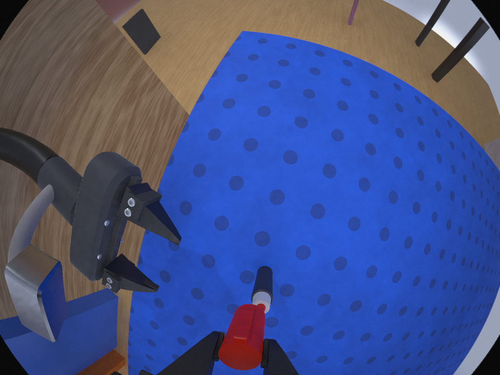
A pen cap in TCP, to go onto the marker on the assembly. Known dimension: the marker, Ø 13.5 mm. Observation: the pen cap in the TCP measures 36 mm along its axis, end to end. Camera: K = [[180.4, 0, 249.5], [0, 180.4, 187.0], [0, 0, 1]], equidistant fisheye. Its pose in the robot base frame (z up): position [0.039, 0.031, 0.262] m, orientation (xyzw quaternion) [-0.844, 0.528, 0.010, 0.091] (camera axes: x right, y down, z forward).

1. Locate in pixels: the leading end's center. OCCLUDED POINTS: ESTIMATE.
(249, 316)
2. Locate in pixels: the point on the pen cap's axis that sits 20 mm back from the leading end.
(245, 336)
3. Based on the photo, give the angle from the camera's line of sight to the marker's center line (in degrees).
32.0
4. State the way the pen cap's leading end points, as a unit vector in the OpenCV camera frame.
[0.11, 0.14, 0.98]
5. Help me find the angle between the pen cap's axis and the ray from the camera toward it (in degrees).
33.2
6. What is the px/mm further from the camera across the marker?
1.2
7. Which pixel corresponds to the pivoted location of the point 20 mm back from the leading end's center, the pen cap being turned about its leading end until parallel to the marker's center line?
(245, 336)
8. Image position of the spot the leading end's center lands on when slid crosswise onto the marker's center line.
(258, 325)
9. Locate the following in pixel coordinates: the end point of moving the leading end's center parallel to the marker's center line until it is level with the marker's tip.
(252, 305)
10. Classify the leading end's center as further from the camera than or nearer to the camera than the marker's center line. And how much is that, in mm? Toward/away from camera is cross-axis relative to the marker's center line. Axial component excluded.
6 mm nearer
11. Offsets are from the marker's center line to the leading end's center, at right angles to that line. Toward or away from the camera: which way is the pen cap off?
Toward the camera
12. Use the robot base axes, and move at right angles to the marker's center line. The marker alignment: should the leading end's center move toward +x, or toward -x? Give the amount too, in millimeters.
3 mm -x
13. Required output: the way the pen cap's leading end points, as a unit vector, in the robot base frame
[0.00, 0.00, -1.00]
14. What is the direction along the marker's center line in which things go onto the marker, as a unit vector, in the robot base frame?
[0.00, 0.00, -1.00]
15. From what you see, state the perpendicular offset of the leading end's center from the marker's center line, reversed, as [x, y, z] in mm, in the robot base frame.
[-3.4, -7.3, 0.0]
